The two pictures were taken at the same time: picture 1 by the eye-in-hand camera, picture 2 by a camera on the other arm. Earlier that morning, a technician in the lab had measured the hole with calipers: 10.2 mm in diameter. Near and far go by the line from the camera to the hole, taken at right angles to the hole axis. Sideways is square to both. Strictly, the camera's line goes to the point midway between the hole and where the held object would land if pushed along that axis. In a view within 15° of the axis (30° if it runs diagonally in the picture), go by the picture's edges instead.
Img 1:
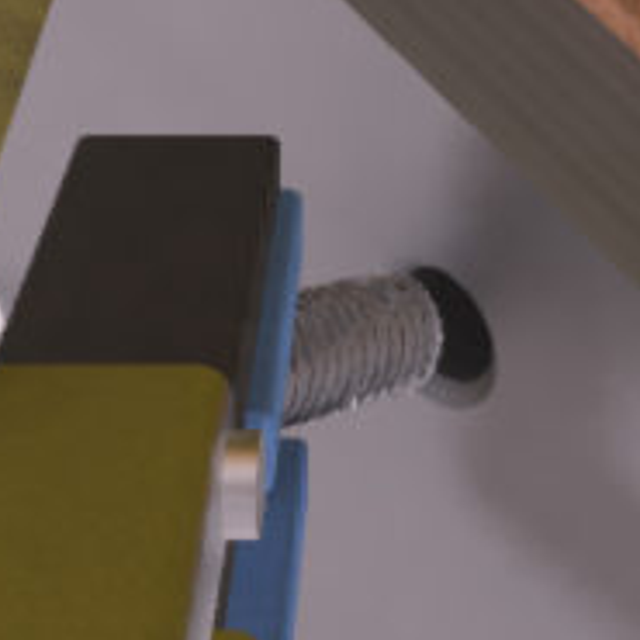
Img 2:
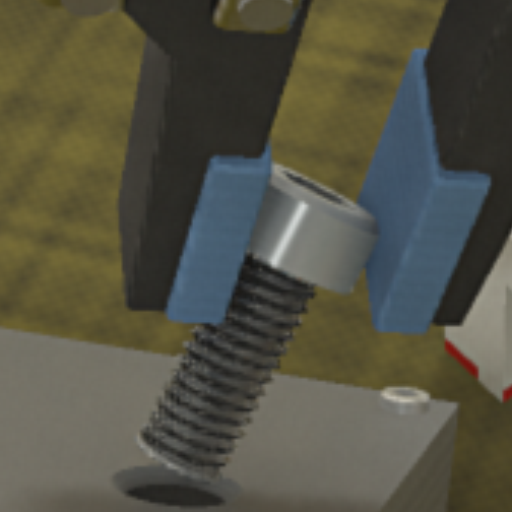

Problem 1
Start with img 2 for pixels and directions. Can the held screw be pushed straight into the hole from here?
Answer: No. Swing the held screw's back end 21° to the left and 4° nearer to the camera, pivoting on its tip. Move the held screw 2.3 mm nearer to the camera. Then guide it straight in.
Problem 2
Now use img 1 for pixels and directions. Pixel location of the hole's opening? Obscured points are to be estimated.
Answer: (432, 333)
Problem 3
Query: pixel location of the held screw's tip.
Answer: (396, 331)
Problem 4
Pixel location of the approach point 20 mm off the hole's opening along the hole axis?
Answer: (258, 465)
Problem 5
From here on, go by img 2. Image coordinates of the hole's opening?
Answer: (176, 485)
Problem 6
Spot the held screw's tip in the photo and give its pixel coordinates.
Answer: (176, 461)
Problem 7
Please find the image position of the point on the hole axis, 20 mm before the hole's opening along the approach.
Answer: (195, 294)
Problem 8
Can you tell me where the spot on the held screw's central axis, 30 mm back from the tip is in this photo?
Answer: (311, 200)
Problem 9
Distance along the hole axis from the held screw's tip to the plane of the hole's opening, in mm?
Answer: 1.8 mm
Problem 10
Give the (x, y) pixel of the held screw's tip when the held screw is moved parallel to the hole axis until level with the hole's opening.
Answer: (174, 478)
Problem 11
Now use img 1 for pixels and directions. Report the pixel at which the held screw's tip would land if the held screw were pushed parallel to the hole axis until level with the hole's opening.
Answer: (411, 320)
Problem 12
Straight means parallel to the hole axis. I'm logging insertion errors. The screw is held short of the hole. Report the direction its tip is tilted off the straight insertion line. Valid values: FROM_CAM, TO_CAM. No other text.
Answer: FROM_CAM
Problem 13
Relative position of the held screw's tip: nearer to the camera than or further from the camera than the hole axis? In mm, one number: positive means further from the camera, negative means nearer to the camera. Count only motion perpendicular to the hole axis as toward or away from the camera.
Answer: 1.4
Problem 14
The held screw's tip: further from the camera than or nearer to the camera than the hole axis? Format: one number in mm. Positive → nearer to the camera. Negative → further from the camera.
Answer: -1.4
